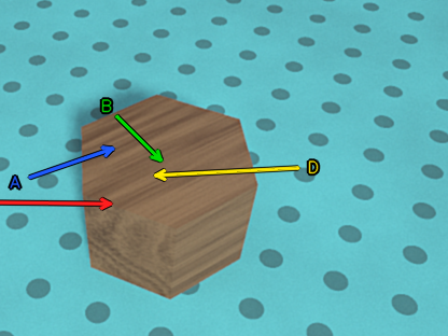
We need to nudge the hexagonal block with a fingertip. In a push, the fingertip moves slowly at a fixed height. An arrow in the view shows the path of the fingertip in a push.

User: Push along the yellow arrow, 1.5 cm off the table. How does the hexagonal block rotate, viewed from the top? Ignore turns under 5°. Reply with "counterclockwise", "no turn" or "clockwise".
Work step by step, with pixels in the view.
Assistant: The push goes from [297, 168] to [156, 175].
In the view, it goes mostly left.
The center of mass is at [163, 195]. Projected to the push's height, it's at [163, 202].
The push's line passes above the center of mass.
Pushing left, above the center of mass, turns it counterclockwise.
Answer: counterclockwise
